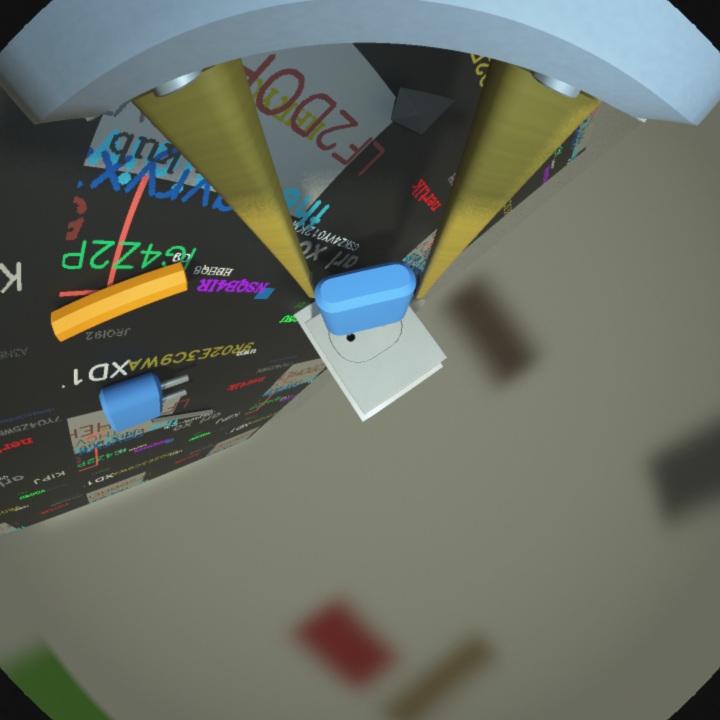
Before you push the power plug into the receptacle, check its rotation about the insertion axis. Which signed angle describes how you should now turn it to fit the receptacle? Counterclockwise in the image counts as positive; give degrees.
+19.3°
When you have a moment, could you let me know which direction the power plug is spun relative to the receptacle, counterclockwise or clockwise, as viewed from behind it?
Clockwise
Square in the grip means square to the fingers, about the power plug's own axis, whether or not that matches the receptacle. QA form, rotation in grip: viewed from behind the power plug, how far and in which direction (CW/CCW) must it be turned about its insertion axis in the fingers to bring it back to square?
14.8° CW
